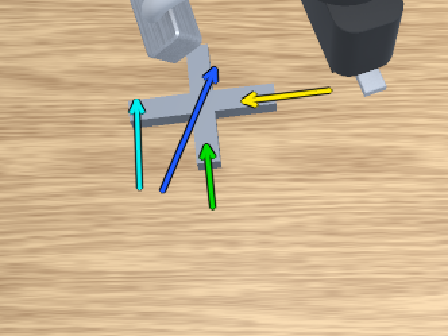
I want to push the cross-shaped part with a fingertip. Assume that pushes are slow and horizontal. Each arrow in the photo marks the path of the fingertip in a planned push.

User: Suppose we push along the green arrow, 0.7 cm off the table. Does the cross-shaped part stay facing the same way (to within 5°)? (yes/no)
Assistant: yes
